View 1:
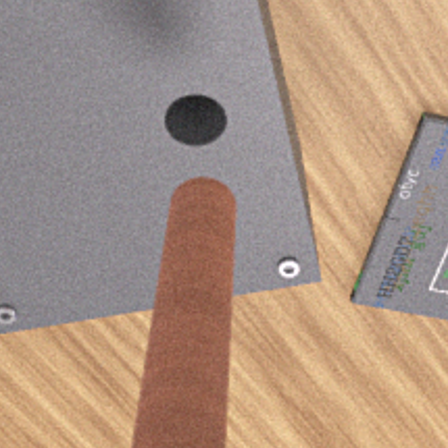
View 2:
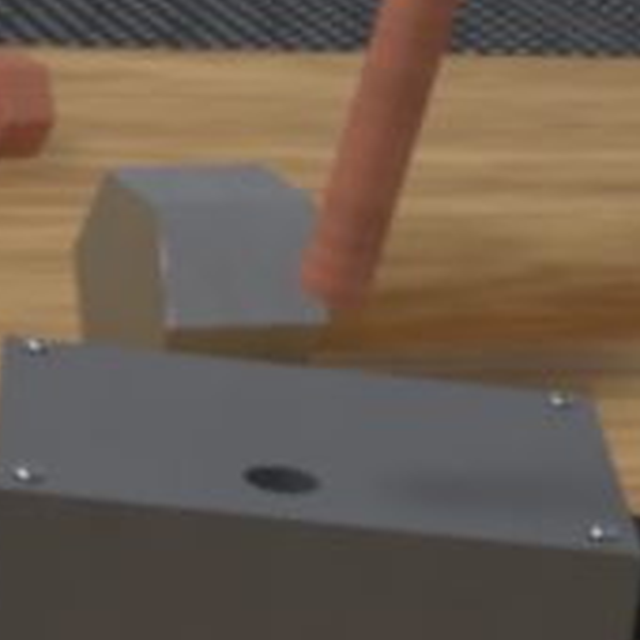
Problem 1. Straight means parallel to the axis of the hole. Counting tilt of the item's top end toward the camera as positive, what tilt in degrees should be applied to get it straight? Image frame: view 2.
2°

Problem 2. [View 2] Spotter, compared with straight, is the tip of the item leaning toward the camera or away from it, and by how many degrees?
Toward the camera, 2°

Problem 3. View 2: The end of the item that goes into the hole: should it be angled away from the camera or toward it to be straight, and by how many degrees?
Away from the camera, 2°

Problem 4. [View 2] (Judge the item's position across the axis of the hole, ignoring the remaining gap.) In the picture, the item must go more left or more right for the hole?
More left

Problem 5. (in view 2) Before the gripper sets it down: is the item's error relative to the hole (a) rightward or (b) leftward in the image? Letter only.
a

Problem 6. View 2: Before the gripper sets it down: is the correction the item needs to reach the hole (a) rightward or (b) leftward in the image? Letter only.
b

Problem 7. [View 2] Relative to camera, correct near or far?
Far

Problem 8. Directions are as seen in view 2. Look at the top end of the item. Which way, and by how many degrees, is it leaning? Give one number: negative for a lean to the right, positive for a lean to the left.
-9°

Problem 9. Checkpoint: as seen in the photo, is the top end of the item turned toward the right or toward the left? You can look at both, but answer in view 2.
right
